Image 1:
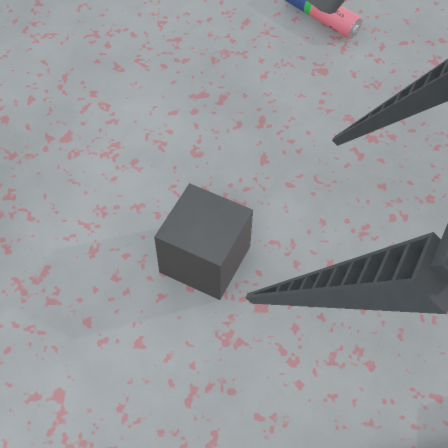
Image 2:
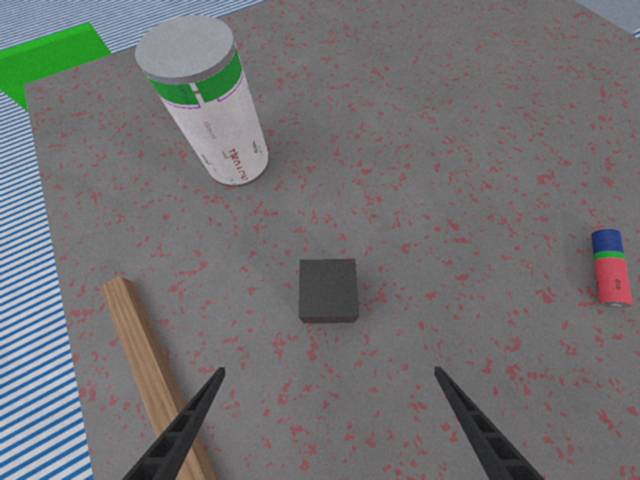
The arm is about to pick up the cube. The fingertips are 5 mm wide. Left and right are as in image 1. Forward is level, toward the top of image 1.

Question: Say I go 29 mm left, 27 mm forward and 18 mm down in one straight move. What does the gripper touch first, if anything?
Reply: Nothing
